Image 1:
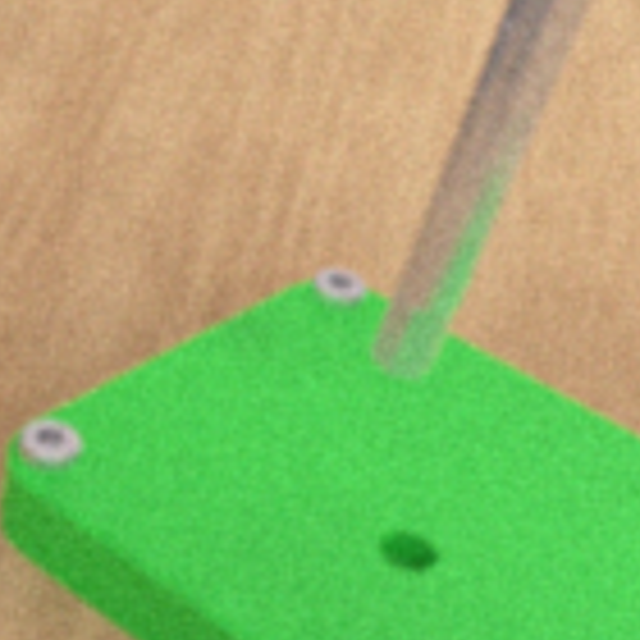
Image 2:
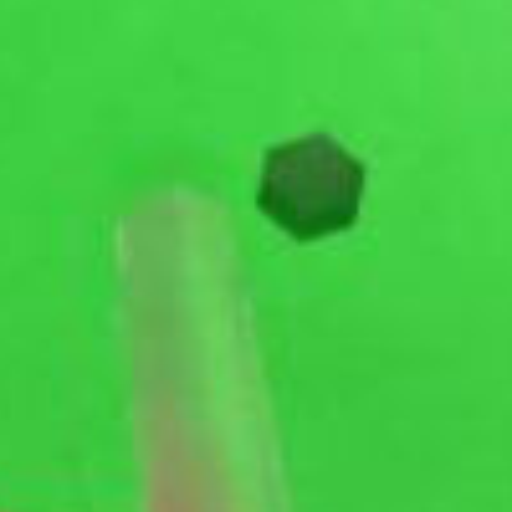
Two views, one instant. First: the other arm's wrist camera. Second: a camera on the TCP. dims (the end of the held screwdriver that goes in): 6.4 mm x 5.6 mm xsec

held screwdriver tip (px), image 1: (400, 360)
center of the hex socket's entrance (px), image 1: (408, 550)
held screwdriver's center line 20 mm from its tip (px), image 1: (461, 212)
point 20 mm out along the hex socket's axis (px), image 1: (453, 393)
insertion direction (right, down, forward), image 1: [-0.11, 0.84, 0.53]
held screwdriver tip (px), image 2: (173, 236)
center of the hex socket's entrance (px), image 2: (311, 187)
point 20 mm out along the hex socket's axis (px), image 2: (292, 265)
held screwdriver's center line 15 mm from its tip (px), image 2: (190, 349)
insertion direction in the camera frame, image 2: [0.00, -0.13, 0.99]
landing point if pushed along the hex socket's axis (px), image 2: (204, 160)
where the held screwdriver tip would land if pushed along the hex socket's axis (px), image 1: (359, 517)
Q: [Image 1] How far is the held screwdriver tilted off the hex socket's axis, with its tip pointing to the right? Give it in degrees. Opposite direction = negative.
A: -5.6
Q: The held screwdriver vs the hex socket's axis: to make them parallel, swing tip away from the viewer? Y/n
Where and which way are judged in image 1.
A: no
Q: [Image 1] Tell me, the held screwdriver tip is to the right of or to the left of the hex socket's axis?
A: left
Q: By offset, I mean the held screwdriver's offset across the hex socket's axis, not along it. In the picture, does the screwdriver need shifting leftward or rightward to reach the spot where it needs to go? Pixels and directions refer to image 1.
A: It needs shifting rightward.
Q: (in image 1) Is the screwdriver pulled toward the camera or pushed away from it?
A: pushed
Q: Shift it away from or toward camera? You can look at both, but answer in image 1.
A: Toward
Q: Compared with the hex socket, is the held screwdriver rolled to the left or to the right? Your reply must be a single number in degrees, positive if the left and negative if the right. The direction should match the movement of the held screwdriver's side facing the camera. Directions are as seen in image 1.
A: -11.2
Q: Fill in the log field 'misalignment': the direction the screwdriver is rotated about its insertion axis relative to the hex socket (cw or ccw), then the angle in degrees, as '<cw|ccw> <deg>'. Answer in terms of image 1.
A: ccw 11.2
